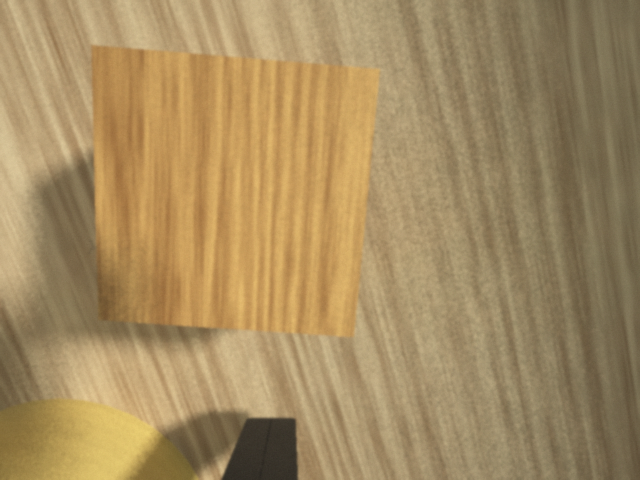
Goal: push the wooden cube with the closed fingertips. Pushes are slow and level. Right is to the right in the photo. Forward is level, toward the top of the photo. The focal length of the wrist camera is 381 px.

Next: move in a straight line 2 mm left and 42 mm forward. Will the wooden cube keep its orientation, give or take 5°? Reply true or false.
true

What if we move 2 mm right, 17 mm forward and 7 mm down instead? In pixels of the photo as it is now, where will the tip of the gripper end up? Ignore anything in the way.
(281, 349)
